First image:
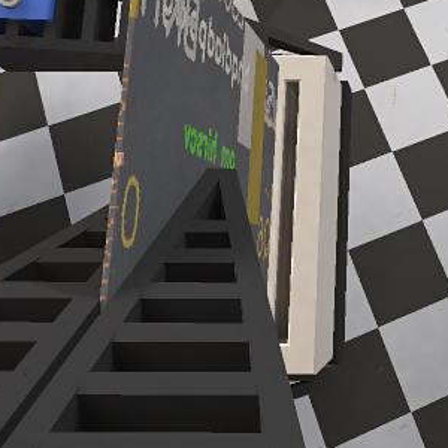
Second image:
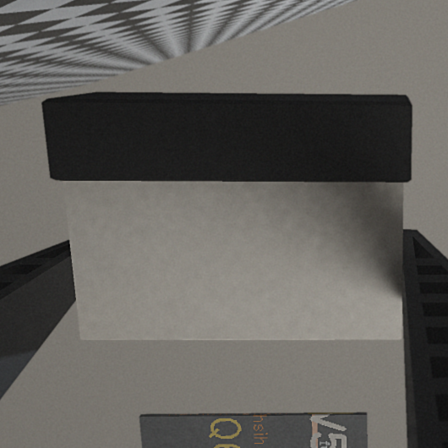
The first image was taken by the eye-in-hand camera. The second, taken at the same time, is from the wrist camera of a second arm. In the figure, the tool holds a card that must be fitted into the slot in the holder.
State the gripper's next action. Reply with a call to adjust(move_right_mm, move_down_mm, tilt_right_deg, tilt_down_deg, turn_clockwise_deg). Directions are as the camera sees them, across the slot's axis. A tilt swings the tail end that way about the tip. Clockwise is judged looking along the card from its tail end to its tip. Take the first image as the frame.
adjust(-0.4, -0.5, 0, 0, 0)
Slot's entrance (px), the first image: (286, 207)
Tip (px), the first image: (269, 202)
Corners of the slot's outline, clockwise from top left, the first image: (285, 81), (299, 81), (287, 343), (272, 343)
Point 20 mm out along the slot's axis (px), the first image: (271, 201)
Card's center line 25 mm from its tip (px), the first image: (243, 191)
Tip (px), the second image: (254, 413)
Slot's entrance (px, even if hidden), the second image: (251, 322)
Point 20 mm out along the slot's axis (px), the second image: (255, 399)
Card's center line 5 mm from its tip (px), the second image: (255, 432)
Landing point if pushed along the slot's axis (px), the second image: (250, 320)
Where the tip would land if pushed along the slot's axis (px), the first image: (288, 209)
